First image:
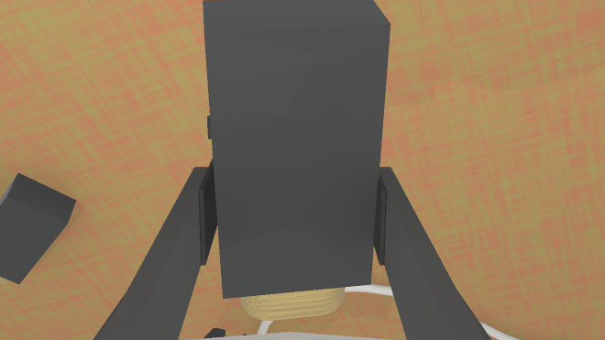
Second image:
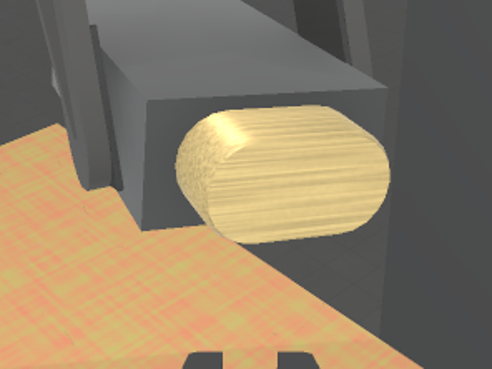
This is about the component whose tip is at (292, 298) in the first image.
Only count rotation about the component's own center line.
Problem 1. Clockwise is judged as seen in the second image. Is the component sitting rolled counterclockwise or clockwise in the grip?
Clockwise

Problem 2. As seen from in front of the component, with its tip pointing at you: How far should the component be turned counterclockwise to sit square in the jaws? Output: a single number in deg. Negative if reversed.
7.7

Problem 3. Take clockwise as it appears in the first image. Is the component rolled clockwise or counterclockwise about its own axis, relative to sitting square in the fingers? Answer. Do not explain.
Counterclockwise

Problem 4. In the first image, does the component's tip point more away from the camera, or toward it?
Away
